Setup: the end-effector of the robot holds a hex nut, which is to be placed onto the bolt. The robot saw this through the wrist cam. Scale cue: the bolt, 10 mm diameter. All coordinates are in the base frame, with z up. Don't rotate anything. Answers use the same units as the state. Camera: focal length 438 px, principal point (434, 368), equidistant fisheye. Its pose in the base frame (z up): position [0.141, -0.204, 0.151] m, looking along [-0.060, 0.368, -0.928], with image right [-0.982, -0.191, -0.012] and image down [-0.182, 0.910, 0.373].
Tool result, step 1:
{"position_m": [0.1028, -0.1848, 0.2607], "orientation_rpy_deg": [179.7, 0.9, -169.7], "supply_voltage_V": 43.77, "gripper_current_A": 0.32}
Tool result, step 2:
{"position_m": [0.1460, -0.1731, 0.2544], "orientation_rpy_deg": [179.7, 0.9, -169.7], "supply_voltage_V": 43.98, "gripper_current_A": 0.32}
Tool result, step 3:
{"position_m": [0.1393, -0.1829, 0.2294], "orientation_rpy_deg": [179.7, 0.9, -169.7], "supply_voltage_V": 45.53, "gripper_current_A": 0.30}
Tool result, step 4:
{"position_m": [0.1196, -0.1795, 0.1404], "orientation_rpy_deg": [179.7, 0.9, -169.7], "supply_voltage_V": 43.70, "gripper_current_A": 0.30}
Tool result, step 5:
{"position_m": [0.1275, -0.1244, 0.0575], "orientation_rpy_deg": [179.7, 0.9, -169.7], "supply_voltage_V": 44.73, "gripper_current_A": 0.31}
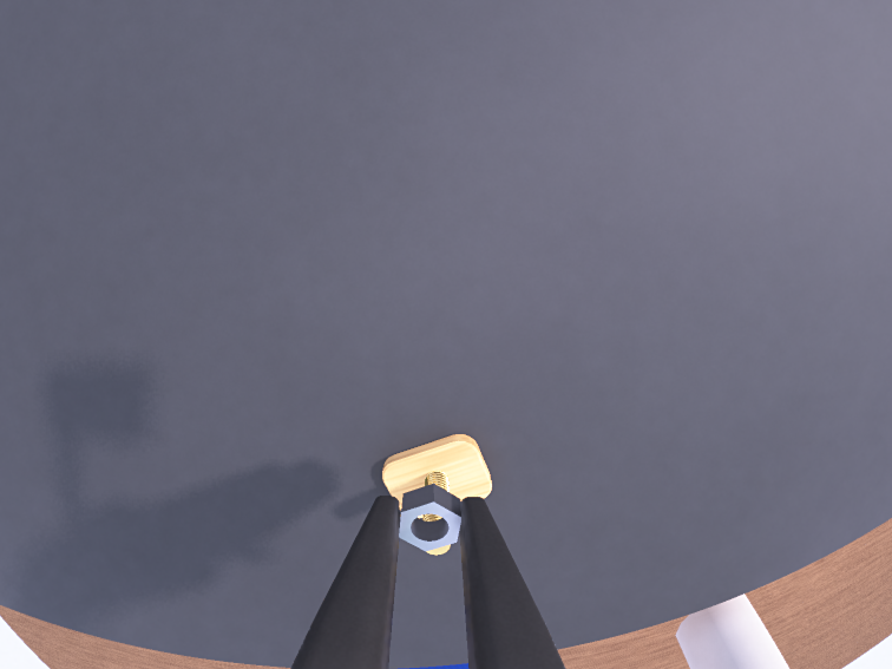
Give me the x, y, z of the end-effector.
[0.1275, -0.1244, 0.0575]
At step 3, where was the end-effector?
[0.1393, -0.1829, 0.2294]
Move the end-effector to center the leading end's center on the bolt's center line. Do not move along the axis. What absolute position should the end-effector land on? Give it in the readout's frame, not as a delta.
[0.1211, -0.1006, 0.0575]
